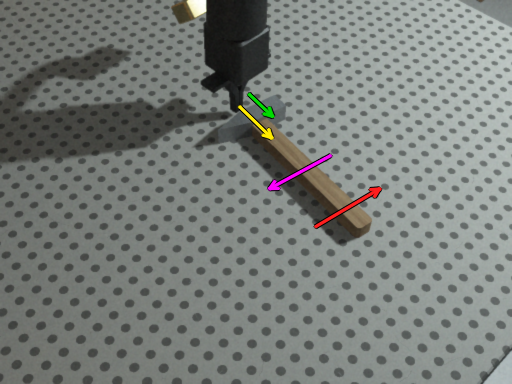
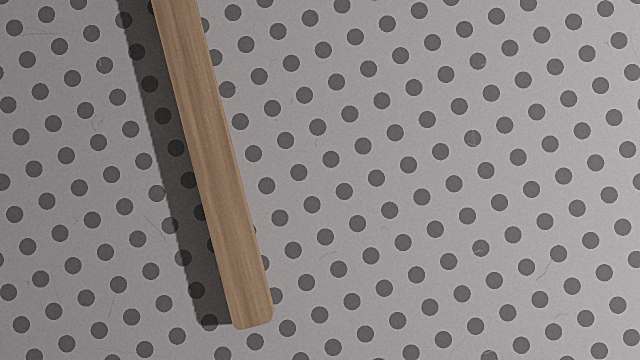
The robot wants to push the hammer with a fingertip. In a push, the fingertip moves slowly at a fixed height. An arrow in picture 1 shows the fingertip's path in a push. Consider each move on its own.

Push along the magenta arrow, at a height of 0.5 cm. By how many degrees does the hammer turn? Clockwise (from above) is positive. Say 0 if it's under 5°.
36

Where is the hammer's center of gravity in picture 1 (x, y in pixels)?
(261, 125)

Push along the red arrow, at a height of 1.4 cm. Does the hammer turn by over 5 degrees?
Yes
